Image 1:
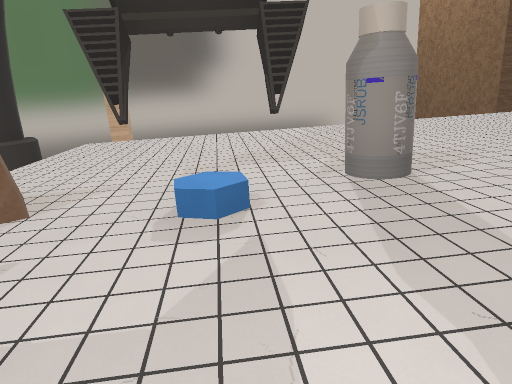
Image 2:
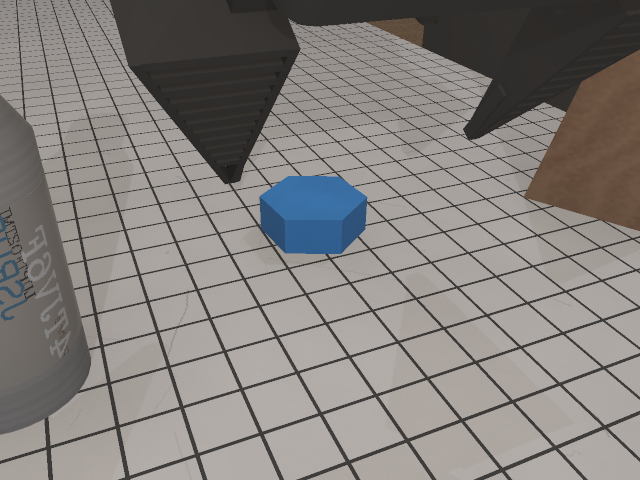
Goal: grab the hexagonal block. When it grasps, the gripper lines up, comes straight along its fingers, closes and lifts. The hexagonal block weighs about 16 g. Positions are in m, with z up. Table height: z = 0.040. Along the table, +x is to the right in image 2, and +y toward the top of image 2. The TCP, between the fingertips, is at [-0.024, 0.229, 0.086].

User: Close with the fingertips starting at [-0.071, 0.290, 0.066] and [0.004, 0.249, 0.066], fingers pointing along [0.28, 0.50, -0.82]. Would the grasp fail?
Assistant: Yes
